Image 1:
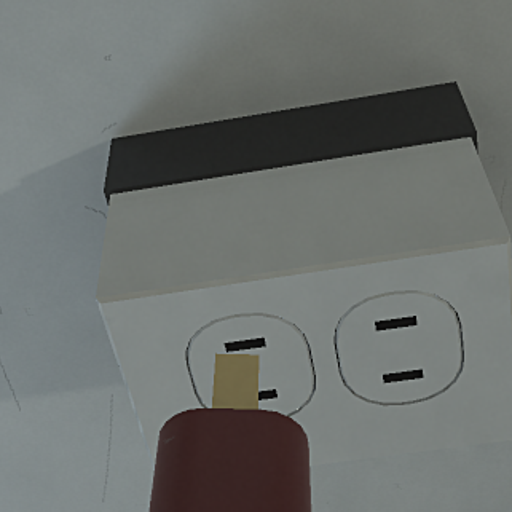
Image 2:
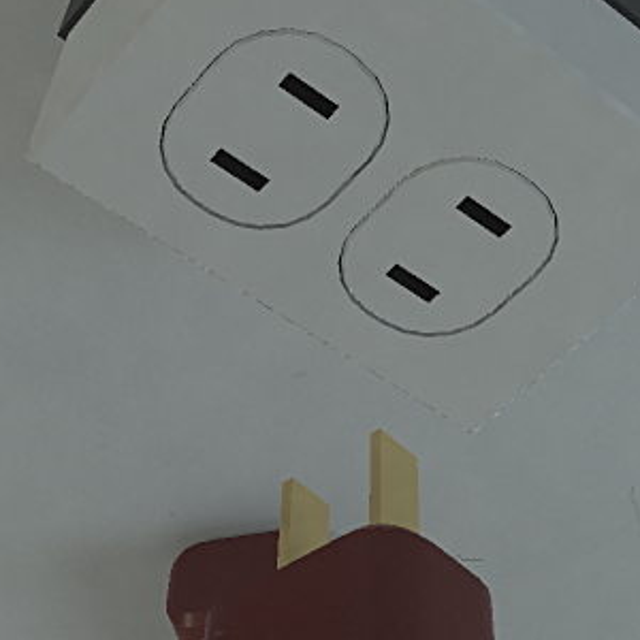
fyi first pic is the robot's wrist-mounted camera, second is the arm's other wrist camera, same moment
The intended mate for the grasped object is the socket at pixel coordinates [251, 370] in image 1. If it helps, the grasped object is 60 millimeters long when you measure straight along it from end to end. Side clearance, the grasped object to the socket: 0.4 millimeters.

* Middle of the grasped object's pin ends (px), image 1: (237, 389)
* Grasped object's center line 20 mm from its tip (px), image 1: (232, 496)
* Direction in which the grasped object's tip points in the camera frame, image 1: [0.06, -0.48, 0.88]
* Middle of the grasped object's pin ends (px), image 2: (349, 467)
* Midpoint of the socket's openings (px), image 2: (447, 250)
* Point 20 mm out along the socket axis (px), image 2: (459, 365)
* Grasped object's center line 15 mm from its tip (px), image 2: (347, 585)
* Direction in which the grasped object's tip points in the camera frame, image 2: [0.02, -0.60, 0.80]
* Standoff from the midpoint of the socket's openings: 21.3 mm
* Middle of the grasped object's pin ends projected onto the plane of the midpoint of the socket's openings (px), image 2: (349, 340)
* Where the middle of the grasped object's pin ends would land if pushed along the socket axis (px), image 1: (234, 293)

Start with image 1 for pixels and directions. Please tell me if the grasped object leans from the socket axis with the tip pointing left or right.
Right

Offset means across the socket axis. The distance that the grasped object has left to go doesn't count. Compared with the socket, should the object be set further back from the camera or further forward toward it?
Further back

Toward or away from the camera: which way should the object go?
Away from the camera

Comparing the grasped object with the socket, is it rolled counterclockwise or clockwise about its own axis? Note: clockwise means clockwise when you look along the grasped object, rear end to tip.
Clockwise

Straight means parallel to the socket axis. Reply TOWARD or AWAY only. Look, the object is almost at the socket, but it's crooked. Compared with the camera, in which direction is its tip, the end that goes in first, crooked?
AWAY

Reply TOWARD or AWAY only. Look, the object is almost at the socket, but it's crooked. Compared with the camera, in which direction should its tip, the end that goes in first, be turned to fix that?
TOWARD

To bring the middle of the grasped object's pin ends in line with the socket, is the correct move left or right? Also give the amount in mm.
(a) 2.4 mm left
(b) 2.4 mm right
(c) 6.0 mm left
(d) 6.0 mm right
b
